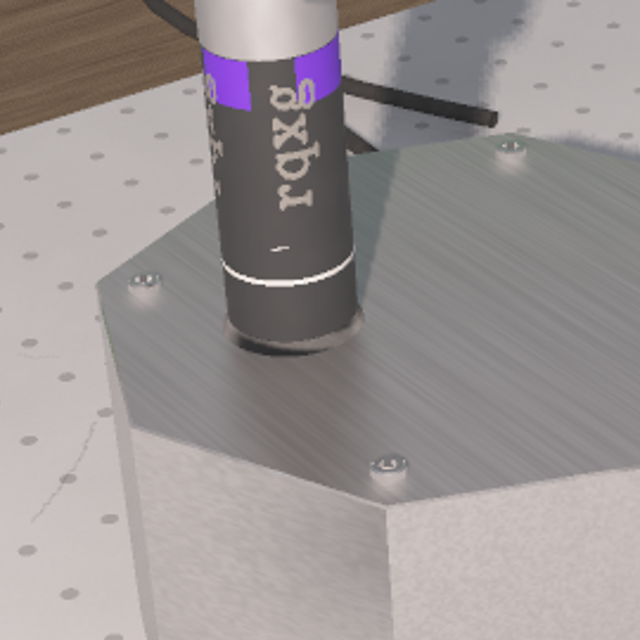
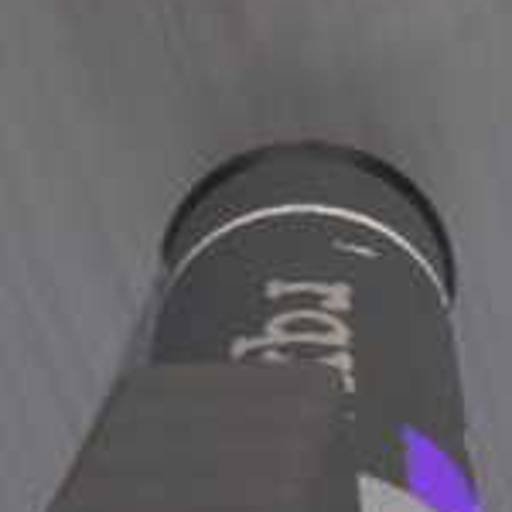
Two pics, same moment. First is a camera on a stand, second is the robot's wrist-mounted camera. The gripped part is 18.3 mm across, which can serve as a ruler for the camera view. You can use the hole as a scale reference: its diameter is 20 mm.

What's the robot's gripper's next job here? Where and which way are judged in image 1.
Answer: It's lined up and straight, so guide it straight in.
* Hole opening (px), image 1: (293, 320)
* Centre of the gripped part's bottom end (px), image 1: (292, 311)
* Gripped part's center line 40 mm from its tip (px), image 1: (269, 41)
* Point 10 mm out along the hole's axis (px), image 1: (287, 256)
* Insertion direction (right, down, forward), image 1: [0.05, 0.78, 0.62]
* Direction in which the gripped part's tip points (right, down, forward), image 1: [0.05, 0.79, 0.62]
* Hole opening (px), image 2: (308, 281)
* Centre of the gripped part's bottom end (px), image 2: (307, 287)
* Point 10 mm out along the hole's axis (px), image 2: (306, 343)
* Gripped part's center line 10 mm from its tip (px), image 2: (305, 350)
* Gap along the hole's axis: 1.6 mm
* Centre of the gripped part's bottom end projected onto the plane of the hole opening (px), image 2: (307, 277)
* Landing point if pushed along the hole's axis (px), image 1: (293, 321)
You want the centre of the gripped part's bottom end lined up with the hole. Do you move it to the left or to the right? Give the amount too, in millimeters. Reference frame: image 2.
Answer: 0.0 mm
